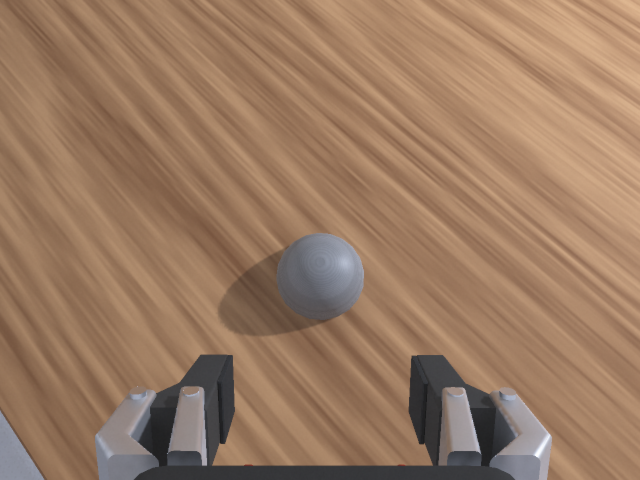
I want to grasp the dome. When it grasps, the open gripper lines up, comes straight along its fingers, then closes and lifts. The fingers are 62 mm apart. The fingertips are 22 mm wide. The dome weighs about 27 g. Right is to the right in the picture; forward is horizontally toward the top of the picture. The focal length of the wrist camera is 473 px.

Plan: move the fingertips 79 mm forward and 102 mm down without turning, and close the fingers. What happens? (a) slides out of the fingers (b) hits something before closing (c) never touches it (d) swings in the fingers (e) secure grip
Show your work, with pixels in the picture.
Open fingertips: [269, 266] and [370, 266]
Their height above the table: 12 mm
Way in: clear.
The fingers overlap it by 19 mm from their tips.
Width at the pads: 52 mm
Once gripped, the pads press on it about 20° from head-on.
Weight: about 27 g
Center of mass: [320, 271]
The pads can hold that.
Answer: e

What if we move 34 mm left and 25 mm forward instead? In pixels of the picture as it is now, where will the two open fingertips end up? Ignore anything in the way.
[147, 313] and [313, 314]

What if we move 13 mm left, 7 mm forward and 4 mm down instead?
[200, 363] and [370, 363]

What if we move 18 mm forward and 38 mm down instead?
[250, 350] and [391, 350]

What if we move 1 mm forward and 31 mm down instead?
[246, 387] and [395, 387]

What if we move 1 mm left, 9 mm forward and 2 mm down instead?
[232, 357] and [402, 358]

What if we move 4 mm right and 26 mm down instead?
[253, 389] and [407, 390]
